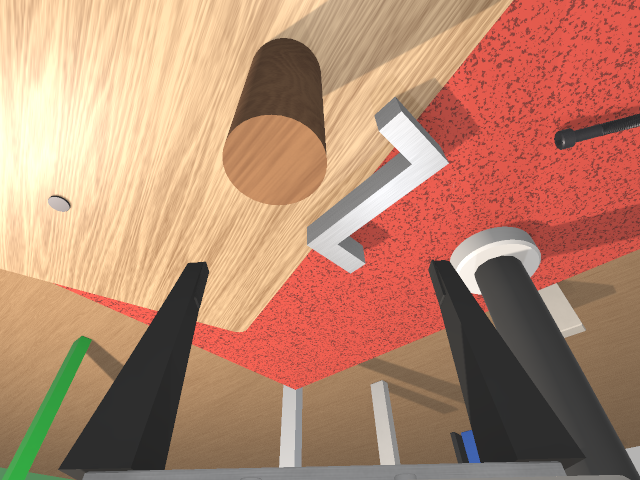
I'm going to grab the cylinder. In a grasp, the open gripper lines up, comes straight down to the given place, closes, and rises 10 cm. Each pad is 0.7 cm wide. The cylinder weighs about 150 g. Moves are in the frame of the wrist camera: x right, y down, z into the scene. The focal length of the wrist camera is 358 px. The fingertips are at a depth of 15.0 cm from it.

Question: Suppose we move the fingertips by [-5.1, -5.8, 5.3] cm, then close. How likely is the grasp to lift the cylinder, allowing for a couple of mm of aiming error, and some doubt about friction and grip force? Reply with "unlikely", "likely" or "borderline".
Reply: unlikely
